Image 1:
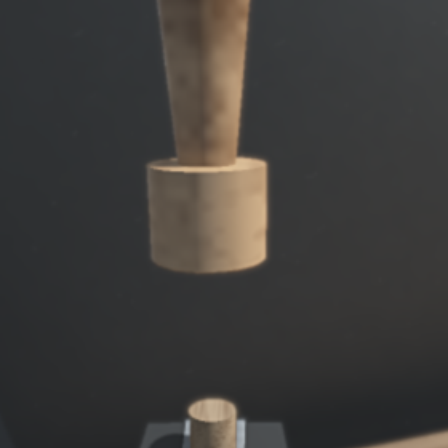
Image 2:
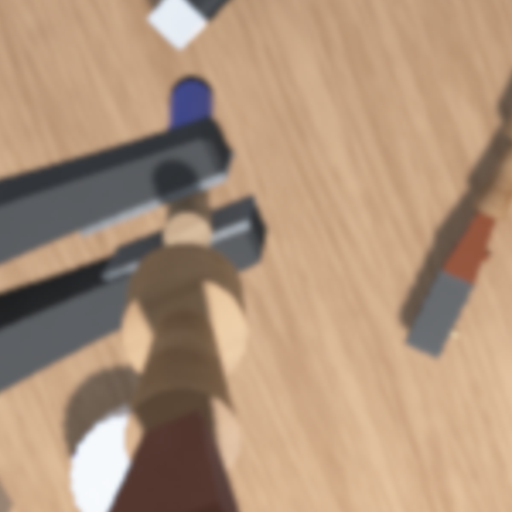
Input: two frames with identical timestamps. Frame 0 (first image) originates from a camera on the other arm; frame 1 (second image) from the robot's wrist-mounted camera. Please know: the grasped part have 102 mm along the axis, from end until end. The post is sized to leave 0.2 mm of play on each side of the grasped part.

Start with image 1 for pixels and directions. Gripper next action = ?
It's lined up and straight, so slide it straight on.
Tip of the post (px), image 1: [212, 409]
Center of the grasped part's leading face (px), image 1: [208, 257]
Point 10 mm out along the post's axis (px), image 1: [210, 351]
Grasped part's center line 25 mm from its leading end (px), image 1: [204, 74]
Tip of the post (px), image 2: [187, 235]
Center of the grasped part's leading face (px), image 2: [185, 296]
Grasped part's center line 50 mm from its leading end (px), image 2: [180, 473]
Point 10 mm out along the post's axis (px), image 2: [186, 258]
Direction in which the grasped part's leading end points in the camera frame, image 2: [-0.02, -0.46, 0.89]
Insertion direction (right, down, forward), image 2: [-0.02, -0.46, 0.89]
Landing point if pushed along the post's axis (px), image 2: [187, 235]
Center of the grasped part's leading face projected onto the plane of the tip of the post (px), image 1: [212, 409]
